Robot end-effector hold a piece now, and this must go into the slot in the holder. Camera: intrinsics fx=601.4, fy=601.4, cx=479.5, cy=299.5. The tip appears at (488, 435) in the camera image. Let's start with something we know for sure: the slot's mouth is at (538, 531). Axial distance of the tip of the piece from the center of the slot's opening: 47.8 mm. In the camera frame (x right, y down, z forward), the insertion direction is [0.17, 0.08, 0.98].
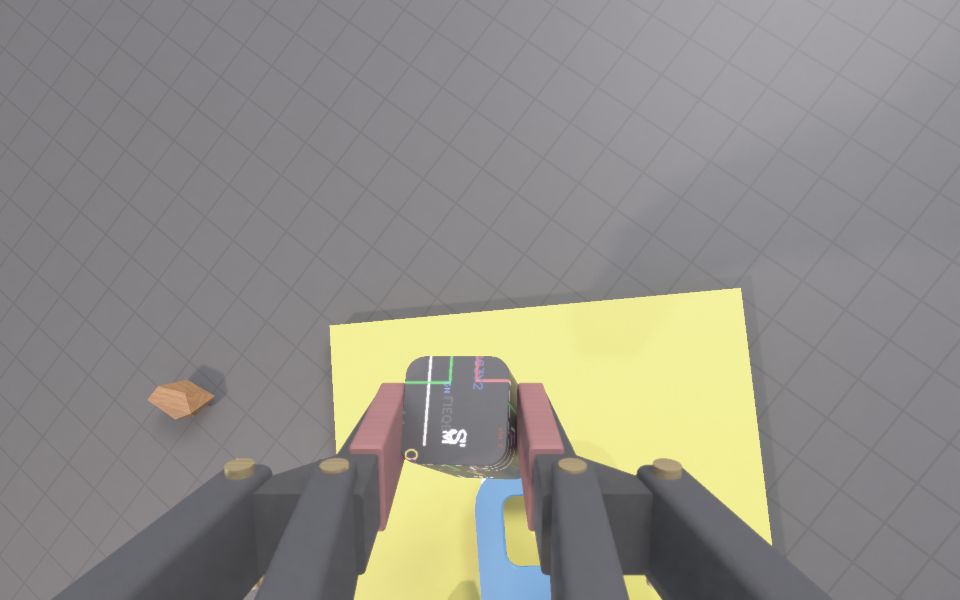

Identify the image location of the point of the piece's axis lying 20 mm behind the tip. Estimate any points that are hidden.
(474, 424)
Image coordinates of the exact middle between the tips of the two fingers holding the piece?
(462, 415)
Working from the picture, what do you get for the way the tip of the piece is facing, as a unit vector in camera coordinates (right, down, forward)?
[0.19, 0.34, 0.92]
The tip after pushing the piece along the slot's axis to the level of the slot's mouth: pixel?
(509, 417)
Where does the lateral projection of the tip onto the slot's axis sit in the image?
(525, 581)
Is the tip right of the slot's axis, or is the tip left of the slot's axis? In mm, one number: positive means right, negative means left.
-10
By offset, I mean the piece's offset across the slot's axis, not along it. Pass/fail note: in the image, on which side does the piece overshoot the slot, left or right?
Left
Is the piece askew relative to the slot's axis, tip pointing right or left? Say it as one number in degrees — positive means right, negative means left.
1
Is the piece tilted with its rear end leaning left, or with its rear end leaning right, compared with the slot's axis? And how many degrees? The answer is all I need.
1 deg left
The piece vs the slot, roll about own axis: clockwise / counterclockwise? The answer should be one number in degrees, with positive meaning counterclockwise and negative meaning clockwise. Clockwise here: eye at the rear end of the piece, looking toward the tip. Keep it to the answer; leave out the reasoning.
-5
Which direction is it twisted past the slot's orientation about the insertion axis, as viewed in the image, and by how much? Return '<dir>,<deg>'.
clockwise,5
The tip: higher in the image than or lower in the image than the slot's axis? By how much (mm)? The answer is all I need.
40 mm higher
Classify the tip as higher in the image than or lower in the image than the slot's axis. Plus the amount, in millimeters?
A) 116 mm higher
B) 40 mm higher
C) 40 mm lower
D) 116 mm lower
B
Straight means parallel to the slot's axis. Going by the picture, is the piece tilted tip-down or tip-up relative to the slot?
tip-down
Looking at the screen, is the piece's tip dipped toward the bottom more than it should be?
Yes
